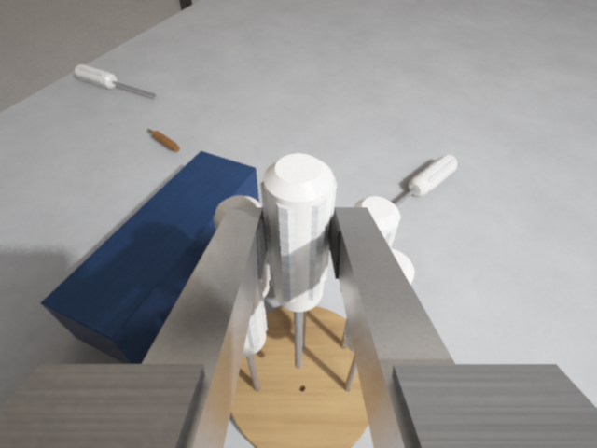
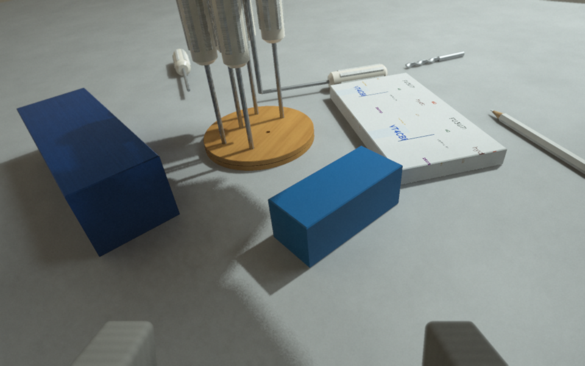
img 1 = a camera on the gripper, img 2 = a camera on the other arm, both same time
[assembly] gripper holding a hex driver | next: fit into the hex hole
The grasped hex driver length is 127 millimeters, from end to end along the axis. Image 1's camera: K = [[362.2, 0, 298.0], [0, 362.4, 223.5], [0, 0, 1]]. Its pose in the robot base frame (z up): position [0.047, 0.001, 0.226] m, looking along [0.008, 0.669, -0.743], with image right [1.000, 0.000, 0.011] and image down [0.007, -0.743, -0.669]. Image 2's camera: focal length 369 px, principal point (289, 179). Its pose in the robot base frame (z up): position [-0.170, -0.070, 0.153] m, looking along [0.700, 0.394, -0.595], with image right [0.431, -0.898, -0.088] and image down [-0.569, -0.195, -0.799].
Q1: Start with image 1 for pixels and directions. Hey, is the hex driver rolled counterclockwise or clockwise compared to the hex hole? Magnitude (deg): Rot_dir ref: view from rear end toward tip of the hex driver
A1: Hard to tell from this view: somewhere between 25 degrees clockwise and 12 degrees counterclockwise. I'd look again from closer, or from another side.

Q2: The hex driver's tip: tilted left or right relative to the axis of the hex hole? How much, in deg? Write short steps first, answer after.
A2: Tip at (298, 365)
50 mm back along its center line: (298, 318)
If it were straight, that would be at (299, 318)
The difference has a component of 1.4 px left
At about 2.49 px/mm, that's 1.4 / 2.49 = 0.6 mm
Its rear end leans asin(0.6 / 50) = 1° that way, so its tip points right
So: 1 degree right

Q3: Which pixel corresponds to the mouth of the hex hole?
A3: (302, 388)

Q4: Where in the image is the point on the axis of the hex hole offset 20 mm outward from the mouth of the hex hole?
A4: (302, 375)

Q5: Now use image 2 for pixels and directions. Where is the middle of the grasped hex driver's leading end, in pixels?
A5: (260, 93)

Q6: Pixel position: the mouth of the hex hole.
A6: (267, 131)

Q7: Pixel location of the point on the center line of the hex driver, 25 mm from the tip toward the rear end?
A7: (255, 60)

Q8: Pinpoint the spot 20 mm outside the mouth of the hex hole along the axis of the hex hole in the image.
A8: (264, 109)

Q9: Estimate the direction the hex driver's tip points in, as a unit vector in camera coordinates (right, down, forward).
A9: [0.09, 0.79, 0.60]

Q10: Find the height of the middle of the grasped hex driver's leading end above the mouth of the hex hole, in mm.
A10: 34.4

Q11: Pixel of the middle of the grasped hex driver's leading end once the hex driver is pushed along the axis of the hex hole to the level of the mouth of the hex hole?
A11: (266, 133)

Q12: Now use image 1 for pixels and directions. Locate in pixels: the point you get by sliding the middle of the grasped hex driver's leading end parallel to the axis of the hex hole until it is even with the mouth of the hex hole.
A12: (297, 388)

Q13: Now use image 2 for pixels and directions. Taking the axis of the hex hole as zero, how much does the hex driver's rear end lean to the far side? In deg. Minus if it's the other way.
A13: -1
